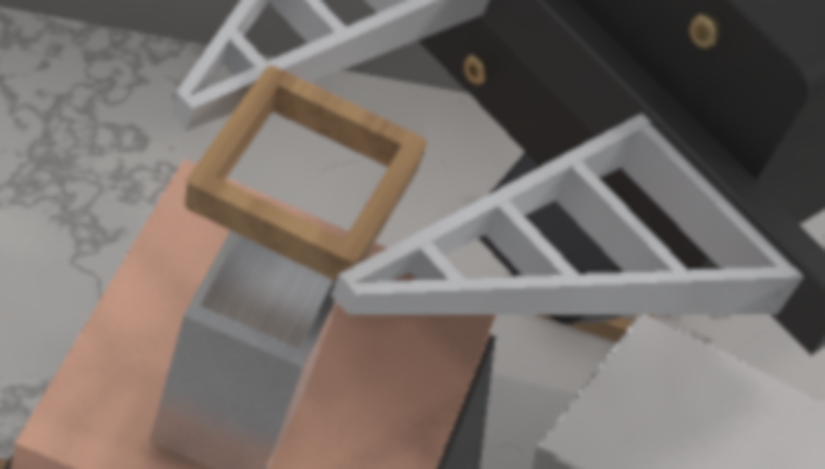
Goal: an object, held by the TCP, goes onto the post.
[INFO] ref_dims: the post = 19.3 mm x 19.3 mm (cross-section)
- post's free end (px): x=269, y=289
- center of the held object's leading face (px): x=304, y=186
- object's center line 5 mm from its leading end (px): x=309, y=164
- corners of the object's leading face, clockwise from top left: x=263, y=90, x=421, y=166, x=347, y=288, x=180, y=207
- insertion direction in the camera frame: [-0.26, 0.58, 0.77]
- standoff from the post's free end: 22 mm
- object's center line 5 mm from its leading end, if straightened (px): x=311, y=163
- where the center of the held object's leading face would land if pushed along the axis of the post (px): x=274, y=277
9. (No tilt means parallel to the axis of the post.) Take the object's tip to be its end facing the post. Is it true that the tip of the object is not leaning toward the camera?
Yes
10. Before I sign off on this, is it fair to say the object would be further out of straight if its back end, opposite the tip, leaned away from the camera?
No
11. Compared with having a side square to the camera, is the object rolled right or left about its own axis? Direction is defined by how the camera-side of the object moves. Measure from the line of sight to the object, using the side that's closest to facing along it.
left
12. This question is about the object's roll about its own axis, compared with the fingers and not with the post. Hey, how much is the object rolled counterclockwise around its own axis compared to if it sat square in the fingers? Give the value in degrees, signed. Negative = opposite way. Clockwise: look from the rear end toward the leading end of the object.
+26
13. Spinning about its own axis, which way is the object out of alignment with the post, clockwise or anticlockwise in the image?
It's out clockwise.
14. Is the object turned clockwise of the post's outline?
Yes.
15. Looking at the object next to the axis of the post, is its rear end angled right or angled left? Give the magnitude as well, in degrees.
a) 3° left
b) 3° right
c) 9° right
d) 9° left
a
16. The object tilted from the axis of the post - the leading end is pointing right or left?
right
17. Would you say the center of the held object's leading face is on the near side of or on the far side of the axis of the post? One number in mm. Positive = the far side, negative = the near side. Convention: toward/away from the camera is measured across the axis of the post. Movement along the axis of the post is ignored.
+3
